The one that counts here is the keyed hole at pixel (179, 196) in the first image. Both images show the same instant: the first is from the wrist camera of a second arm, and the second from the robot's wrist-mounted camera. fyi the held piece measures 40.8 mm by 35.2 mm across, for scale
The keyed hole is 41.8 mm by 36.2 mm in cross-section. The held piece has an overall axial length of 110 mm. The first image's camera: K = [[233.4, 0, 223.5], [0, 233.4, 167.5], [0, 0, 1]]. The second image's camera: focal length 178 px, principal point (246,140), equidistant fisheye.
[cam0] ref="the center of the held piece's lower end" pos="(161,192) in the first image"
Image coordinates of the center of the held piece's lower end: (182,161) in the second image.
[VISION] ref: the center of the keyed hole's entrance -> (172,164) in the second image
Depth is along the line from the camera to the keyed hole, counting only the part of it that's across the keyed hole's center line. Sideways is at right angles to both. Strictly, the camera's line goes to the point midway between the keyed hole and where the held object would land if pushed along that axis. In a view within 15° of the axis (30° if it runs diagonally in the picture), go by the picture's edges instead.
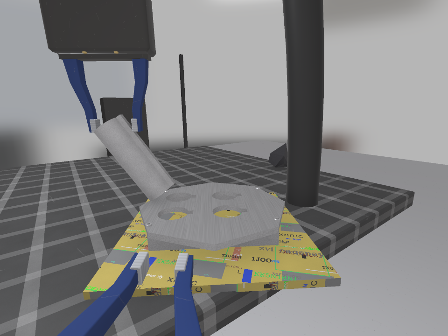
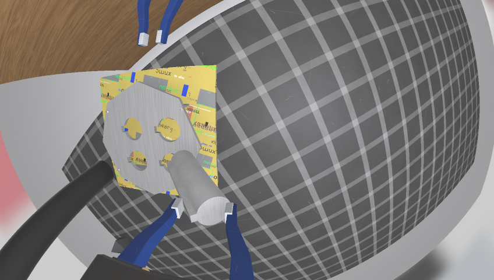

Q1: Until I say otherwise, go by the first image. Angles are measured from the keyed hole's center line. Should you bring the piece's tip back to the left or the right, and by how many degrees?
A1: The left, 33°

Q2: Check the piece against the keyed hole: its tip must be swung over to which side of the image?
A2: Left

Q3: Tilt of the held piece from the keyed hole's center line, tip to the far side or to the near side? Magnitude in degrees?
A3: 10° to the near side

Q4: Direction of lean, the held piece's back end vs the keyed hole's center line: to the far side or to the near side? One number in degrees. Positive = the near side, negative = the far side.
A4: -10

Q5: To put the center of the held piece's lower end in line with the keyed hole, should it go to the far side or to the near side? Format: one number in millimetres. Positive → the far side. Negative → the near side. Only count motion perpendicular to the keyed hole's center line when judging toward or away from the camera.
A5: 7

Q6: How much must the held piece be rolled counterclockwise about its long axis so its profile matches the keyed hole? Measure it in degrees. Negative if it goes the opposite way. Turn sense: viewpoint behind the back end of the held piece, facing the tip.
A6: 0

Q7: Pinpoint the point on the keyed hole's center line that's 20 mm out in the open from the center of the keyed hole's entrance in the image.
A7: (178,183)

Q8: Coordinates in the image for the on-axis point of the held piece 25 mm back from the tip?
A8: (149,178)

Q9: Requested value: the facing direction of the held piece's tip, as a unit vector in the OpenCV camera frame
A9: [0.57, 0.80, 0.19]

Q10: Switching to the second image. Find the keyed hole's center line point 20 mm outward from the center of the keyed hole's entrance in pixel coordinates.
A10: (167,170)

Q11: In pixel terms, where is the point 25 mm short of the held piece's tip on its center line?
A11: (187,169)

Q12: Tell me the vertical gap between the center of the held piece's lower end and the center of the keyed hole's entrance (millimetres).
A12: 11

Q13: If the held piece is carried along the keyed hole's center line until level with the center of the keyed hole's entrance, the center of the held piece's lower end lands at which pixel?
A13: (185,158)

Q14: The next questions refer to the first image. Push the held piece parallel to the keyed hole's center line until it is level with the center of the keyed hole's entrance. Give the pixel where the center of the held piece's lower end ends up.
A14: (161,200)

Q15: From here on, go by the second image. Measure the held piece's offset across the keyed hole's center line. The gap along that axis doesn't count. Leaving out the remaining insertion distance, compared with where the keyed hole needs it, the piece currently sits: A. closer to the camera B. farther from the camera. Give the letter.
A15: A
